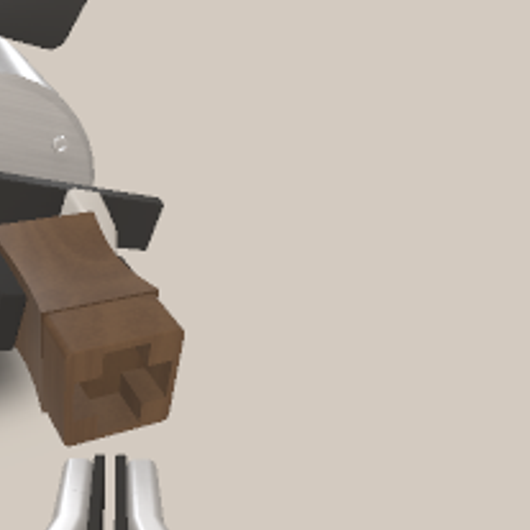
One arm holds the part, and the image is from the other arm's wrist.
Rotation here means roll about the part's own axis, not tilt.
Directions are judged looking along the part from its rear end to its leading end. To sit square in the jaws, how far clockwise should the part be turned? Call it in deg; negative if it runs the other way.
-15
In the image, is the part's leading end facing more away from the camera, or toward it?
toward
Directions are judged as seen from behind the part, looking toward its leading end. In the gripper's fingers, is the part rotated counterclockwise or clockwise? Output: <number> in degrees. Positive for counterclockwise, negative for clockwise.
-15
